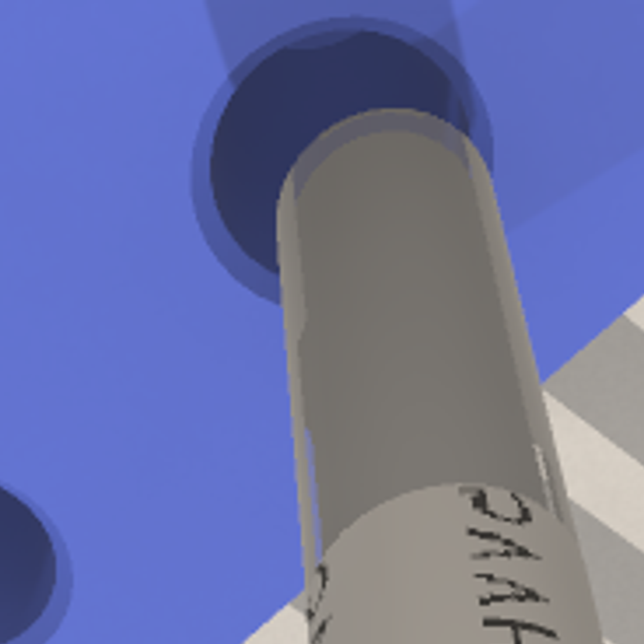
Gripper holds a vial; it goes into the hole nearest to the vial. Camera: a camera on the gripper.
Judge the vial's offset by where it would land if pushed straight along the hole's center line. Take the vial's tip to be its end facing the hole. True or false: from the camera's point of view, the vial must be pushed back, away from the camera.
False
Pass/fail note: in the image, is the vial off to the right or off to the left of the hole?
Off to the right
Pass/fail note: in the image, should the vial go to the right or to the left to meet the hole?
To the left
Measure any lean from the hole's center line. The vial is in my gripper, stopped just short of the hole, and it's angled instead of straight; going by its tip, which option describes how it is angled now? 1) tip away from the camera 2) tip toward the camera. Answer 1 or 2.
1
